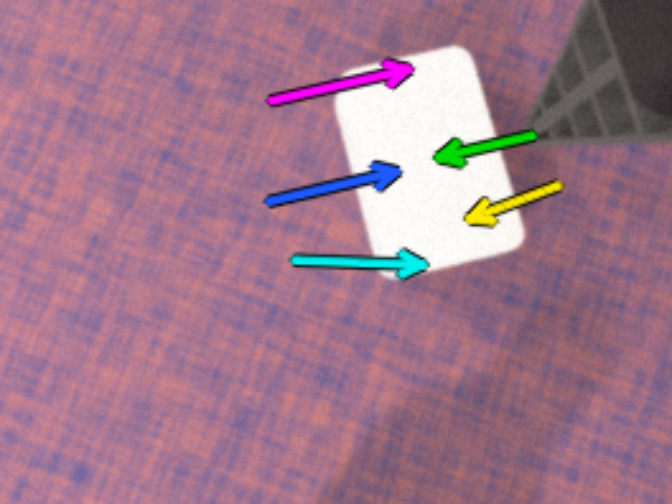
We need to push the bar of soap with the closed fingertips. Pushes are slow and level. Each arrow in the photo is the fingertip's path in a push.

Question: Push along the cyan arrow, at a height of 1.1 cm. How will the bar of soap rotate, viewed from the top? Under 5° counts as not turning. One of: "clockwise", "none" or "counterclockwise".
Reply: counterclockwise
